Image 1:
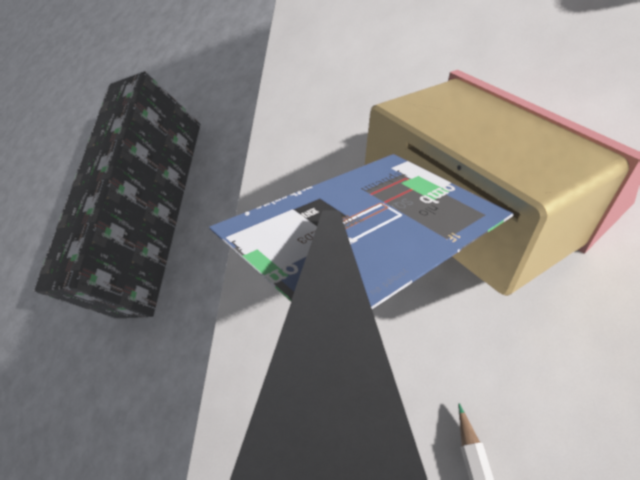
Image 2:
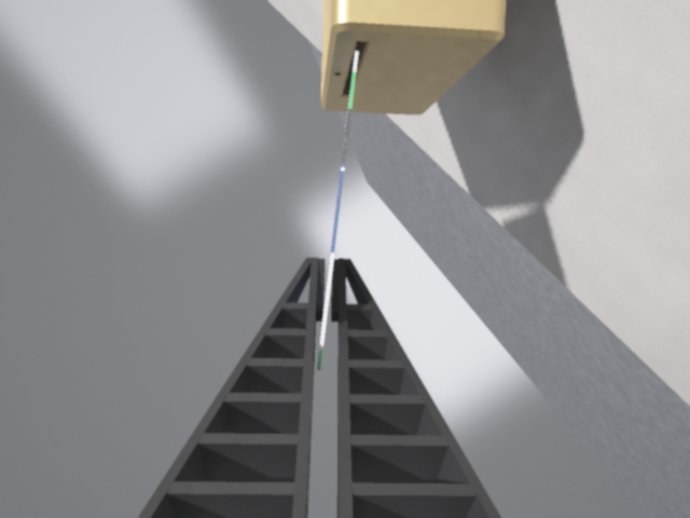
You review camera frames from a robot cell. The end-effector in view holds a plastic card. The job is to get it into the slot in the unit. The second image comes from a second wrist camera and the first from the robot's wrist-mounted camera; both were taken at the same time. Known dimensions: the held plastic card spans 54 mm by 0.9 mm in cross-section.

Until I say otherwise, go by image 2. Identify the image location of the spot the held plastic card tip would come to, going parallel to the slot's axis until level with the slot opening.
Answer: (352, 74)
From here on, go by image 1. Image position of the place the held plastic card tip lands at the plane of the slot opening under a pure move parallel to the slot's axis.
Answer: (456, 178)
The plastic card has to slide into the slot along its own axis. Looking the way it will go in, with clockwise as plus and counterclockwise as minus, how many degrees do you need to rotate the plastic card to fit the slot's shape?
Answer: +3°
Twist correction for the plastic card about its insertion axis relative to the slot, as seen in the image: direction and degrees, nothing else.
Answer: clockwise 3°
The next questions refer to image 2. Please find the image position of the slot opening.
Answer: (352, 74)
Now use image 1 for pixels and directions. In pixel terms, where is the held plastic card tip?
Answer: (447, 182)
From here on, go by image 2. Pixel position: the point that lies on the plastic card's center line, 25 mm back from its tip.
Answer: (342, 165)
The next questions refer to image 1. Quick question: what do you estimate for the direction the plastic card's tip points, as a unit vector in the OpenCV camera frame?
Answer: [0.74, -0.36, 0.56]
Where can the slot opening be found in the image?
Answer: (456, 178)
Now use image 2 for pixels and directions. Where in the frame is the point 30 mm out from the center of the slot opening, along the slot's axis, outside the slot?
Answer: (350, 167)
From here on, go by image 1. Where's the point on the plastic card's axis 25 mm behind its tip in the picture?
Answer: (405, 203)
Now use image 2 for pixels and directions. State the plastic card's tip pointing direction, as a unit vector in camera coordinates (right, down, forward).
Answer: [0.12, -0.99, 0.05]
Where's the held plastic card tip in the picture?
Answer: (351, 90)
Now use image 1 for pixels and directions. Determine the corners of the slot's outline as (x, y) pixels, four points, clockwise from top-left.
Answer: (407, 143), (518, 214), (516, 220), (406, 148)
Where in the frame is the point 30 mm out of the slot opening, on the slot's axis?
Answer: (398, 205)
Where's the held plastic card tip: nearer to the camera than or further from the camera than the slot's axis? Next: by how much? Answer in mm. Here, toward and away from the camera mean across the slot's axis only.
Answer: 0.2 mm nearer
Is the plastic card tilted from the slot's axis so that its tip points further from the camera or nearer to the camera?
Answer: Further
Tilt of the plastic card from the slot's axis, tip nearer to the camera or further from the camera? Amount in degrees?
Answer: 9° further
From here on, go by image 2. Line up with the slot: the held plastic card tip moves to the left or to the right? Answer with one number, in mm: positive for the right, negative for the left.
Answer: 0.1
